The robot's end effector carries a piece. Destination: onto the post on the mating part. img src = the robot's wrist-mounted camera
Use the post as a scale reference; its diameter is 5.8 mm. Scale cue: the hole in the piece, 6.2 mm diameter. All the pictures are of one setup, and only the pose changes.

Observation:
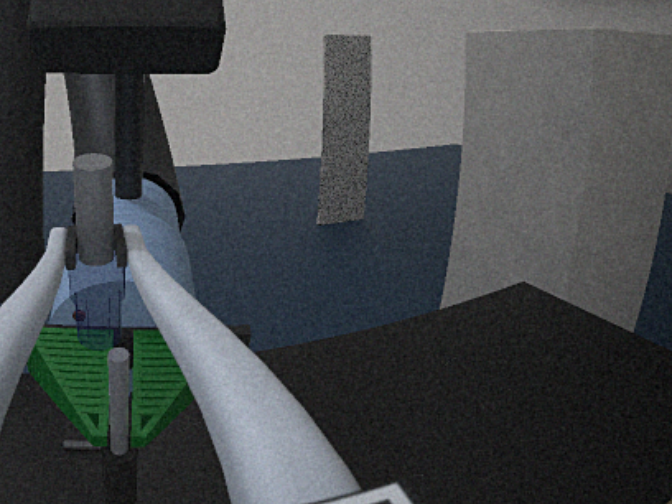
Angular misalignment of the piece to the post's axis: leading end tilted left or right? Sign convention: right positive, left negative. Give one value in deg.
0
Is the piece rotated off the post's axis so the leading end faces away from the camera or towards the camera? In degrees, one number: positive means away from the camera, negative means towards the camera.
0
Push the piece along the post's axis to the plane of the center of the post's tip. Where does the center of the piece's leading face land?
(99, 337)

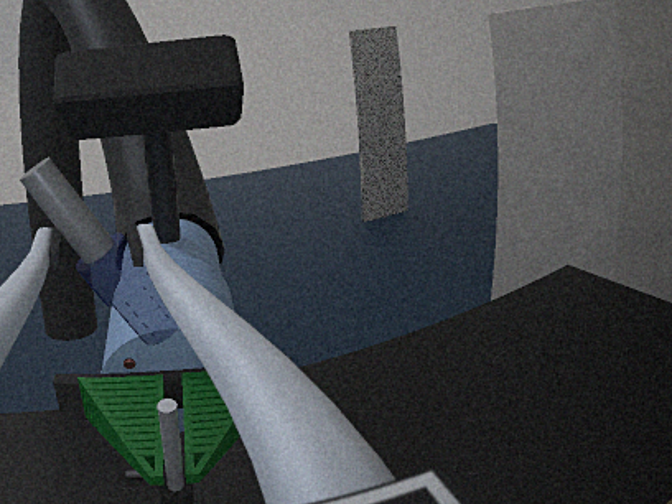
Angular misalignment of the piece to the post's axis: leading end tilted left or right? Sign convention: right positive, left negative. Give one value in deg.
28
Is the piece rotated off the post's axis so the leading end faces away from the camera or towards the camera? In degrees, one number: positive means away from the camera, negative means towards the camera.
-10
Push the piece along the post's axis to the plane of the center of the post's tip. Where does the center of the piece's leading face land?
(171, 400)

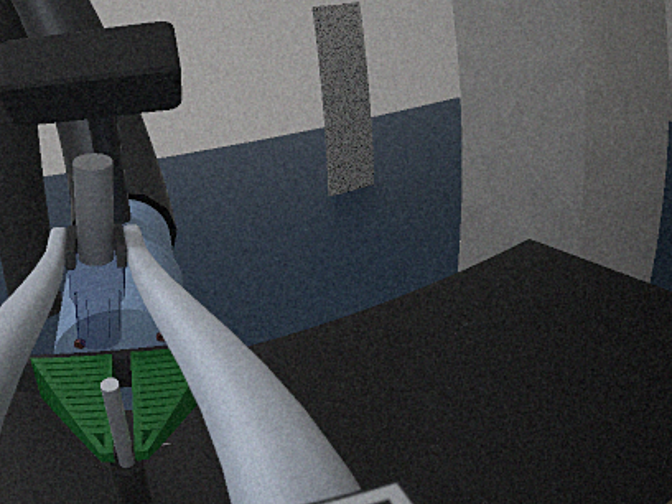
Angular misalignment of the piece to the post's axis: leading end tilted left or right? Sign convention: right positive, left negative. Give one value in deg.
-7
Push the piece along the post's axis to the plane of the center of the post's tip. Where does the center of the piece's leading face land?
(109, 384)
